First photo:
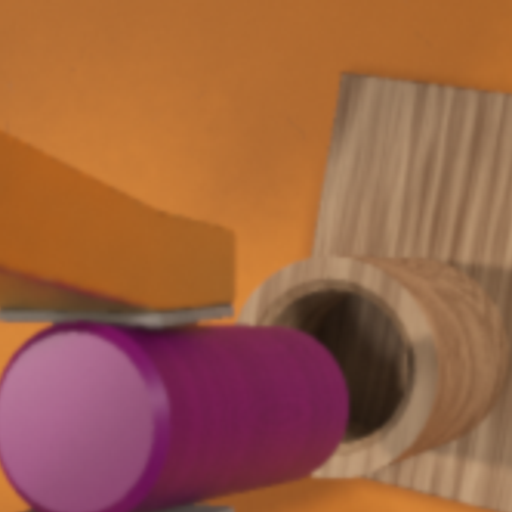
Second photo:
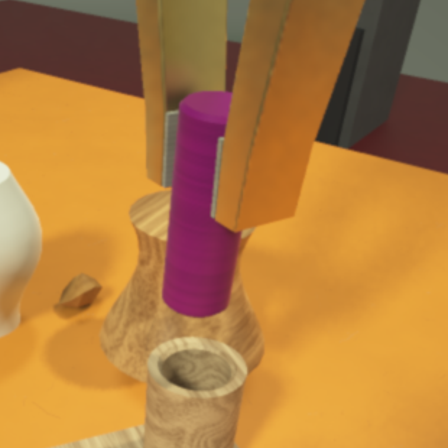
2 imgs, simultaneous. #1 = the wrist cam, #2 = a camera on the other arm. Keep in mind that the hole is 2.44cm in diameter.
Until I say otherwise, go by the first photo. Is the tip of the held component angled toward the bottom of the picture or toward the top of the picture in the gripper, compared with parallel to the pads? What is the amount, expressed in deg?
down, 4 degrees
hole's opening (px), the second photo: (197, 365)
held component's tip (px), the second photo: (195, 300)
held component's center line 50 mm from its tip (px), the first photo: (119, 418)

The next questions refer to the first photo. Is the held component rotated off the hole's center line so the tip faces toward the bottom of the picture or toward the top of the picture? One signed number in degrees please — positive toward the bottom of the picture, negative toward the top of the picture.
2
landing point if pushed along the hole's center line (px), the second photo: (188, 360)
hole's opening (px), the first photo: (329, 367)
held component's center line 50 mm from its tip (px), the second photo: (216, 146)
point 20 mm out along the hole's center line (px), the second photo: (202, 317)
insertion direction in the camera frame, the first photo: [0.46, 0.02, 0.89]
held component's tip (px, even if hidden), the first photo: (277, 404)

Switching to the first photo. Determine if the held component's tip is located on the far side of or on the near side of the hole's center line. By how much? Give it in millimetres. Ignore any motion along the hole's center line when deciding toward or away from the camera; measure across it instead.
0.0 mm

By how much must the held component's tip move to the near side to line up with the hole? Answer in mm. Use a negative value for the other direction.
0.0

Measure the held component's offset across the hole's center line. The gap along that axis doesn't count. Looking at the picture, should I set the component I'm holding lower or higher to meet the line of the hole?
higher

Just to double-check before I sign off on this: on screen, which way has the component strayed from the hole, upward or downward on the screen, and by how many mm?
Downward, 3.9 mm
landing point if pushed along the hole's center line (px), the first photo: (334, 391)
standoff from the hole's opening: 24.6 mm
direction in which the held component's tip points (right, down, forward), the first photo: [0.45, 0.07, 0.89]
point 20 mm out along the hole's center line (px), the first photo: (283, 374)
